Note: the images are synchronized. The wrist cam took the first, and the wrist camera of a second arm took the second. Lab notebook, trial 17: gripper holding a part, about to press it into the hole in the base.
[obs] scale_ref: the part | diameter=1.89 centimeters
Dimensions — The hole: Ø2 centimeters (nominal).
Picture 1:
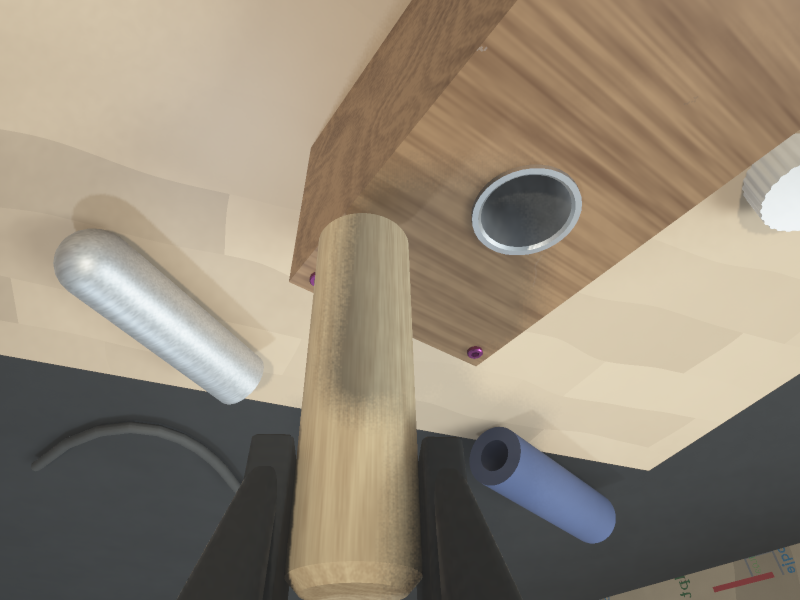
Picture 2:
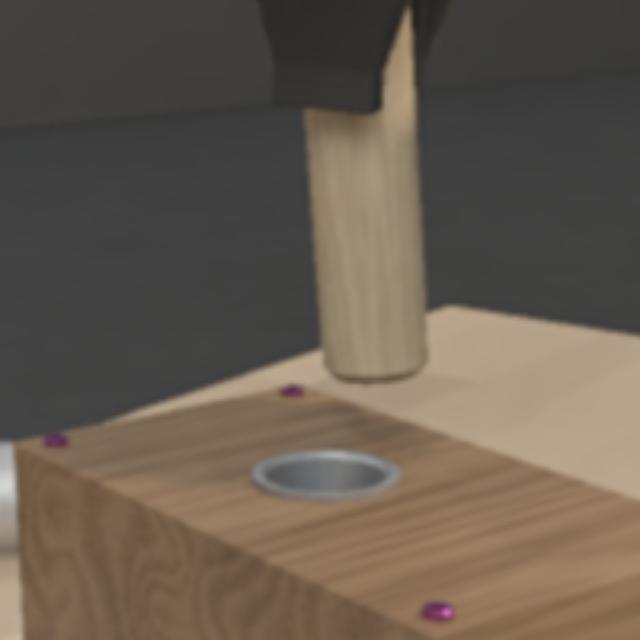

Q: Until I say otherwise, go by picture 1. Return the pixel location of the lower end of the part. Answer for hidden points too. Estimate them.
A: [363, 240]
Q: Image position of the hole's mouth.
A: [526, 214]
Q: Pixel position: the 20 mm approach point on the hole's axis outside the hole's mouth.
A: [545, 278]
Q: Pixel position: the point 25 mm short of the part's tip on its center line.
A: [361, 336]
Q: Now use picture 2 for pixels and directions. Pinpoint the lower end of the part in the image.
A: [376, 374]
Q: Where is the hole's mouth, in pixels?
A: [326, 472]
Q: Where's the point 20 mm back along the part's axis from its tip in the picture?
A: [369, 264]
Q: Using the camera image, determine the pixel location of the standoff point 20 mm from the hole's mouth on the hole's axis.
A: [326, 353]
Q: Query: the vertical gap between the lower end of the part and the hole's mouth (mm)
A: 7.2
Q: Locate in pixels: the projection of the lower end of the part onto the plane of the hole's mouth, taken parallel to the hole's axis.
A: [376, 412]
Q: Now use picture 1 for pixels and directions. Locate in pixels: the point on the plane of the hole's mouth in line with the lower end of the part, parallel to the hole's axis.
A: [364, 218]
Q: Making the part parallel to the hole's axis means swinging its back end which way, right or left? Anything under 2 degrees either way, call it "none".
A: none
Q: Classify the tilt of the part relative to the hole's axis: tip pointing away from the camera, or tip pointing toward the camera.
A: toward
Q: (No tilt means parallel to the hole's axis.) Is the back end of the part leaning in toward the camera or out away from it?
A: away
